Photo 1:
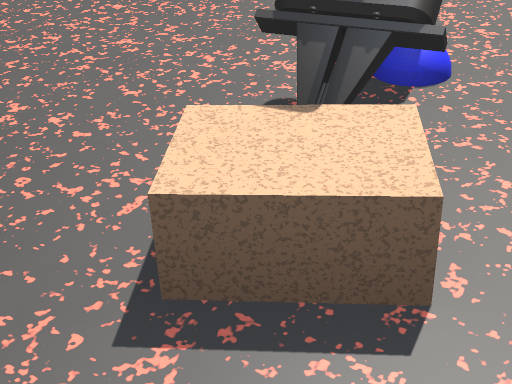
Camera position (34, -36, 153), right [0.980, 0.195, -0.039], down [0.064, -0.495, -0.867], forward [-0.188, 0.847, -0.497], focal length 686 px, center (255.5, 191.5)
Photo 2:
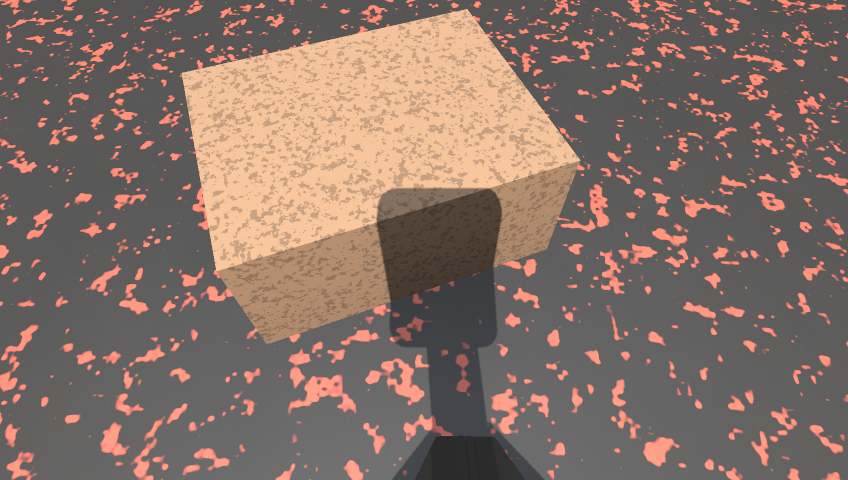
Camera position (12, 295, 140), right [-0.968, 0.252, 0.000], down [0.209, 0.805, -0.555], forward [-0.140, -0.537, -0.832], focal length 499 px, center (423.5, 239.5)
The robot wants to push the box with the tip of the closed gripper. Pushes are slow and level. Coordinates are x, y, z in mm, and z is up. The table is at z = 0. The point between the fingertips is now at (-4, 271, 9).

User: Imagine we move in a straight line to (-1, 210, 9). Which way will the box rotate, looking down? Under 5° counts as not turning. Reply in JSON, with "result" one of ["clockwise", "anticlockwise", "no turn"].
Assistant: {"result": "no turn"}
